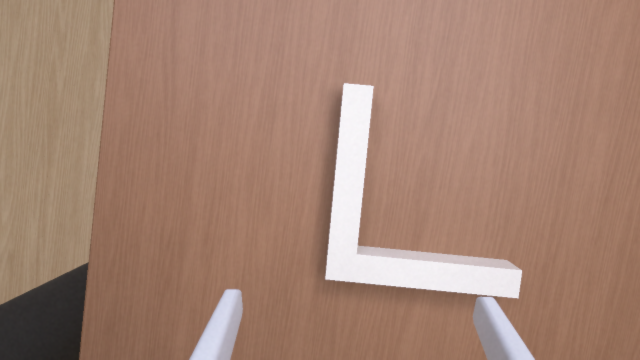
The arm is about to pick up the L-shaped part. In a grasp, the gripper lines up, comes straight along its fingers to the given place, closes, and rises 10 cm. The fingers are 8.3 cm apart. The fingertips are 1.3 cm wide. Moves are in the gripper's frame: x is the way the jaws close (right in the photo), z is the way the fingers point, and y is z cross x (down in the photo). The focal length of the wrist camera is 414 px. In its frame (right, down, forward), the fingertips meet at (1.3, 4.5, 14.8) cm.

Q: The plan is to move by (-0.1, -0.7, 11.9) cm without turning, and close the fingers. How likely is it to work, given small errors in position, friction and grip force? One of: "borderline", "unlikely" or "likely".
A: borderline

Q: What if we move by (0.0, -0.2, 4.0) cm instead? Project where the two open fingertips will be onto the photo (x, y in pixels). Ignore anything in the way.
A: (260, 235) and (448, 240)

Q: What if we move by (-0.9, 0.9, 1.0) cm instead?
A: (225, 300) and (439, 307)

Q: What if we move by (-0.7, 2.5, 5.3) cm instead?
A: (254, 268) and (420, 272)

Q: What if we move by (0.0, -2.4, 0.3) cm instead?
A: (238, 240) and (483, 247)

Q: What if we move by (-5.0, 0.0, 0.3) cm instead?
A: (109, 291) and (333, 298)

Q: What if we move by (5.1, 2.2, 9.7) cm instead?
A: (364, 220) and (506, 224)

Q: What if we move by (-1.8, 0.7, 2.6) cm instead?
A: (214, 270) and (410, 276)
